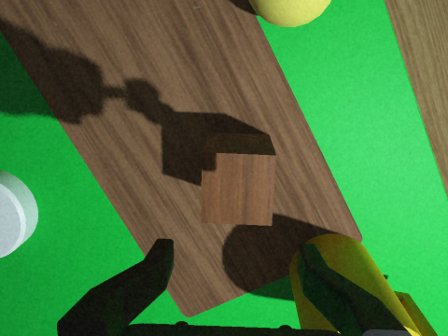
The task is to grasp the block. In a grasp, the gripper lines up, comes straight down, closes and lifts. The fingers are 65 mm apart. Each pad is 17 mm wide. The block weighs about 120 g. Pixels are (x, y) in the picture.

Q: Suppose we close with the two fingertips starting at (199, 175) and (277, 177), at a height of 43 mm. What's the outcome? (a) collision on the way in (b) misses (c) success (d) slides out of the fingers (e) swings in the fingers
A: c
